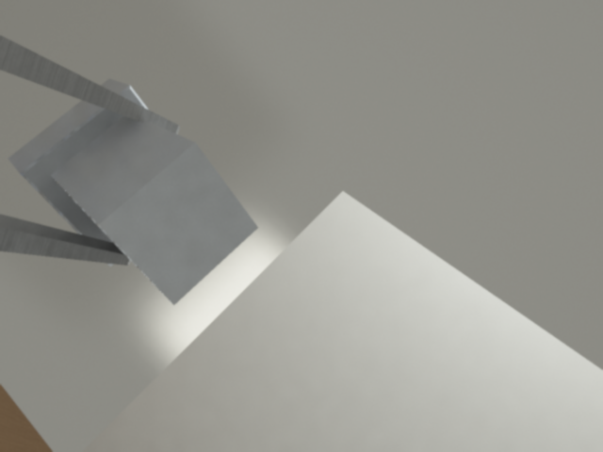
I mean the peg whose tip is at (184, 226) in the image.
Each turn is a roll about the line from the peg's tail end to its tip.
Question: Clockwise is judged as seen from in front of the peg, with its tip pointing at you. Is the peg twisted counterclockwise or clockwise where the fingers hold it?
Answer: Clockwise

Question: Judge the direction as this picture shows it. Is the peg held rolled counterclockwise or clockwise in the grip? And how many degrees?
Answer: 31 deg clockwise

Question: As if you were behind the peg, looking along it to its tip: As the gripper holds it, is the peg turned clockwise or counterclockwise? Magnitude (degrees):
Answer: 31 deg counterclockwise

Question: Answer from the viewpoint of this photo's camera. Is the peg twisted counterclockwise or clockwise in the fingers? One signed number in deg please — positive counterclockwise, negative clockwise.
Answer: -31
